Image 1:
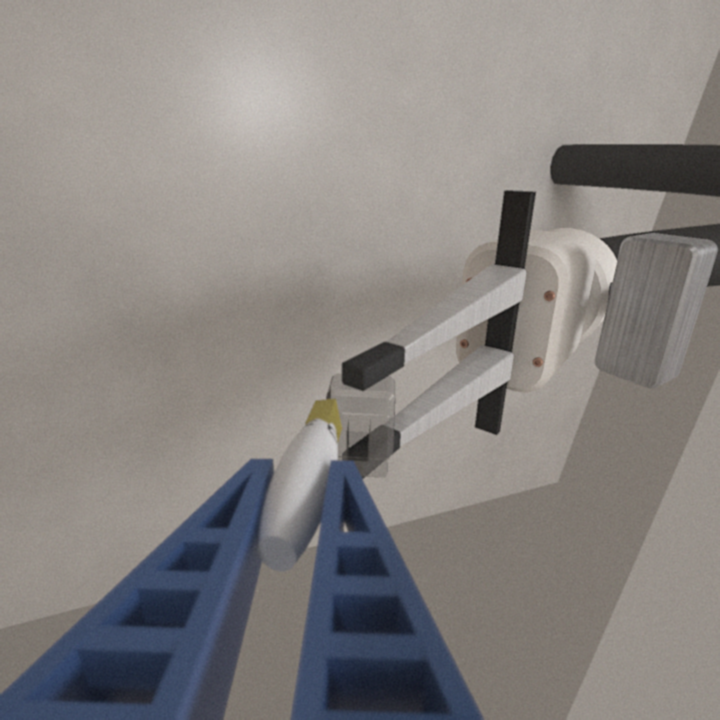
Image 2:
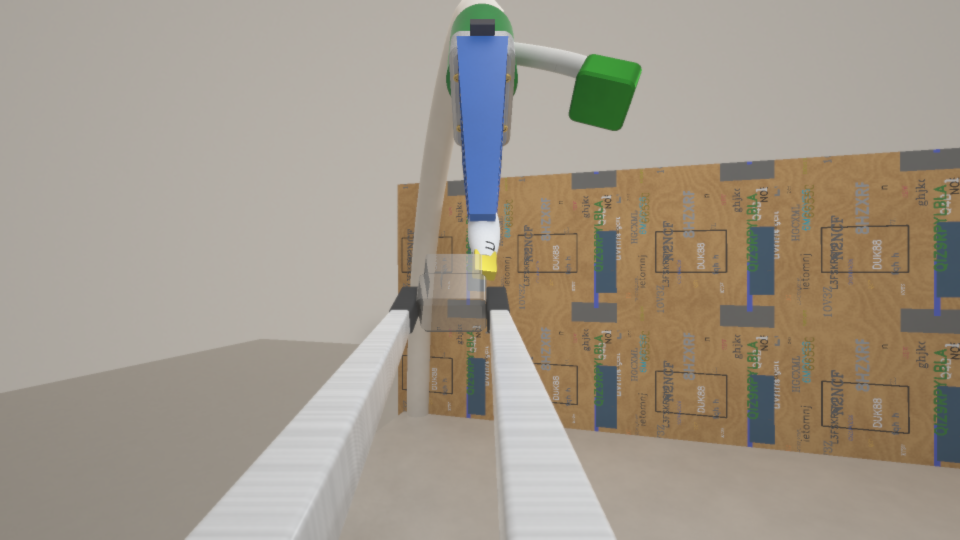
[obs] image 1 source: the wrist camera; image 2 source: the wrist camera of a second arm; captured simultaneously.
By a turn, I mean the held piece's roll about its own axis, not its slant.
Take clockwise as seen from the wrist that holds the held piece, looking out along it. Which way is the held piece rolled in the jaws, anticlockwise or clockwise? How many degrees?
10.5° anticlockwise
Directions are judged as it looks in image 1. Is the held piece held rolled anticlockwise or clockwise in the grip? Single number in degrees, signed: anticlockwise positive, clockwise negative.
10.5
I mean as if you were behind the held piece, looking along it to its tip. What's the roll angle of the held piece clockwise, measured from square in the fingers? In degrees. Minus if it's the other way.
-10.5
